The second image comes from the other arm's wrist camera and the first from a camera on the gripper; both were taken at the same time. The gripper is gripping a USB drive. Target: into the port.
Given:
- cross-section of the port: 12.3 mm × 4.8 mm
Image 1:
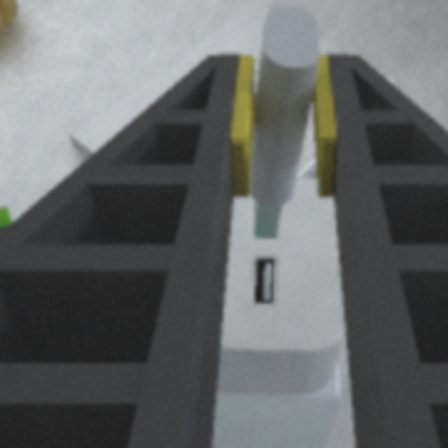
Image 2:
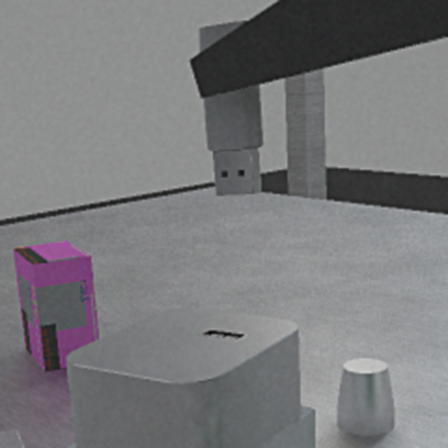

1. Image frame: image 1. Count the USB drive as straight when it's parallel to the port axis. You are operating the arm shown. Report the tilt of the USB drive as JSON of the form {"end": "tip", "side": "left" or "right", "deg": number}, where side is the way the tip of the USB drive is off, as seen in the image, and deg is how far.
{"end": "tip", "side": "left", "deg": 4}
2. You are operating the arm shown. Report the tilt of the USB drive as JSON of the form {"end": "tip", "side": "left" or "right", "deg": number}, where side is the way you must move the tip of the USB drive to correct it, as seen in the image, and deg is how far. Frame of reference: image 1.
{"end": "tip", "side": "right", "deg": 4}
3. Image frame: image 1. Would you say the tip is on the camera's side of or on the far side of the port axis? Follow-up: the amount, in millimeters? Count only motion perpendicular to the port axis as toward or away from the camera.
Camera's side, 7.8 mm
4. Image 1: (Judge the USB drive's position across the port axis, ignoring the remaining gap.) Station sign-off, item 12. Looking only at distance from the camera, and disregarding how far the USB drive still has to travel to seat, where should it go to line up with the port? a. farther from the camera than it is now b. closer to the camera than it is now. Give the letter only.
a
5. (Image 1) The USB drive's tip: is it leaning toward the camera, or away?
toward
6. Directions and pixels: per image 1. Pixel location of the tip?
(265, 213)
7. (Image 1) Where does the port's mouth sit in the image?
(264, 280)
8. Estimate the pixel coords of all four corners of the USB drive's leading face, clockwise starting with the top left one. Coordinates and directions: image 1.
(254, 188), (277, 190), (276, 240), (253, 238)
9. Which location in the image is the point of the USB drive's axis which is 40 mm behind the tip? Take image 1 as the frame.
(288, 53)
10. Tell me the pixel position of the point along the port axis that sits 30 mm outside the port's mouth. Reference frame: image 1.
(267, 211)
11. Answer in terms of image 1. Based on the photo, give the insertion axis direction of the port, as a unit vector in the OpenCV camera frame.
[-0.05, 0.70, 0.71]
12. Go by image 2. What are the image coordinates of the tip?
(238, 194)
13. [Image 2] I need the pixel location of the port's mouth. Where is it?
(223, 334)
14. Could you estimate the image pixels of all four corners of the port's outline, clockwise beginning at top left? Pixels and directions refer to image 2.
(201, 334), (210, 329), (246, 334), (237, 339)
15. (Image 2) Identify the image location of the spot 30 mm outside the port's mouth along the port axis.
(217, 232)
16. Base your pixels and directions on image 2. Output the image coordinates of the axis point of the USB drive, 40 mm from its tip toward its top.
(227, 39)
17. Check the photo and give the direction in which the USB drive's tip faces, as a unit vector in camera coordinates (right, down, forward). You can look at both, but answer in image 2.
[0.09, 0.97, 0.21]
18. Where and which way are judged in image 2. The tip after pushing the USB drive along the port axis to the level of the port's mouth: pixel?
(245, 338)
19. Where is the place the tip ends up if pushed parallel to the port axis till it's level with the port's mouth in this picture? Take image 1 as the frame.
(261, 309)
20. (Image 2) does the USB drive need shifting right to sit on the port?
no
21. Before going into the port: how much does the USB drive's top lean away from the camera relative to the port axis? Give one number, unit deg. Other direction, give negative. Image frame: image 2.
5
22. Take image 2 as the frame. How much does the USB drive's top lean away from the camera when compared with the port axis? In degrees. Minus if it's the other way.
5
